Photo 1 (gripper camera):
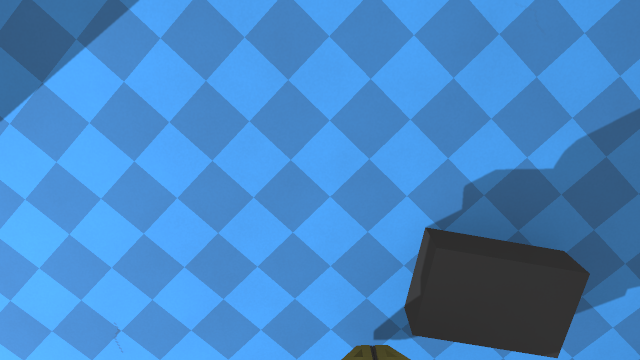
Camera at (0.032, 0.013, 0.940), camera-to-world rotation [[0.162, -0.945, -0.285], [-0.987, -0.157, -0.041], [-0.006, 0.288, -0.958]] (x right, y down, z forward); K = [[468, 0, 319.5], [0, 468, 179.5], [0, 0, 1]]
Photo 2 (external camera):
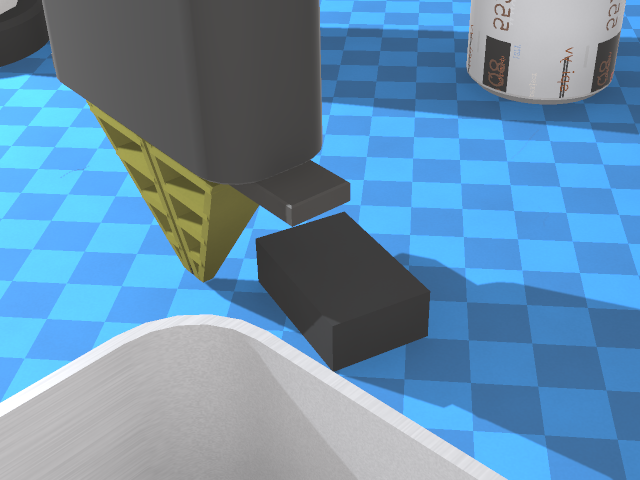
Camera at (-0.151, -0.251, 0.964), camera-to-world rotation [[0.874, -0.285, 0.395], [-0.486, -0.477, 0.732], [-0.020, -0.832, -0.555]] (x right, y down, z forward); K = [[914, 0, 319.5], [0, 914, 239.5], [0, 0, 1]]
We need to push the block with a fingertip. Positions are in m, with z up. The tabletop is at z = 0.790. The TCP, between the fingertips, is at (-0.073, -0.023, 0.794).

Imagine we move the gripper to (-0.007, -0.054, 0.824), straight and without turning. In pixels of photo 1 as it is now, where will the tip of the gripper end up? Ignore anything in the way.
(544, 231)

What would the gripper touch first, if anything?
The block
